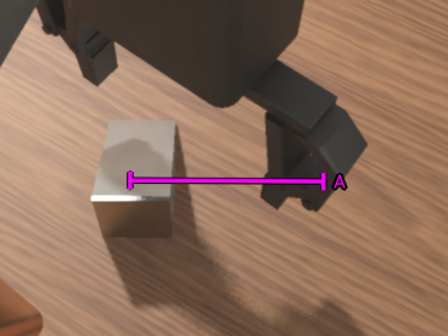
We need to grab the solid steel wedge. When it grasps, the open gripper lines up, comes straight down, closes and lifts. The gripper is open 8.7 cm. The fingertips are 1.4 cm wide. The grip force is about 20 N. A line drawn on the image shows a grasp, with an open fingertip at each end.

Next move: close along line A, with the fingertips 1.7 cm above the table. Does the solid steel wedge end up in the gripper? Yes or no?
No
